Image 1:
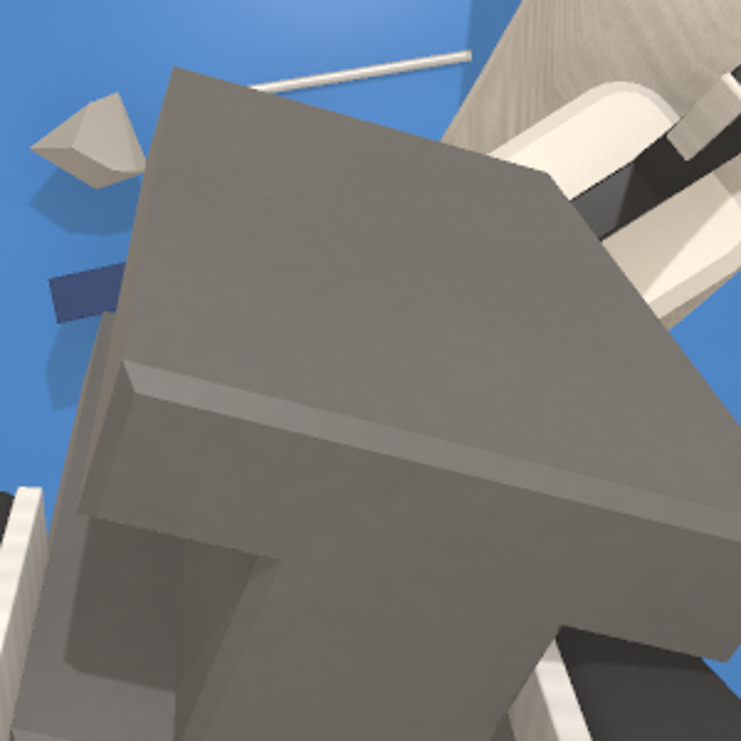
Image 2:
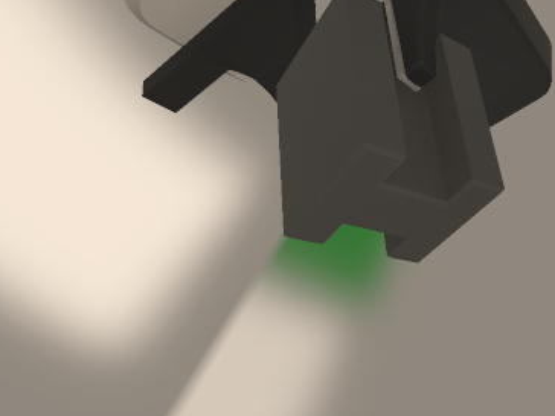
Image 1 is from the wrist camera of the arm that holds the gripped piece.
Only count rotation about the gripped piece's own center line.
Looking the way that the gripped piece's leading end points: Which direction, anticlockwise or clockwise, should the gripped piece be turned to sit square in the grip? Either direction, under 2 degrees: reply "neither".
anticlockwise
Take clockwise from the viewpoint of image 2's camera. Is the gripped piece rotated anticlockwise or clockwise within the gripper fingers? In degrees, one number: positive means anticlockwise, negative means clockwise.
+16
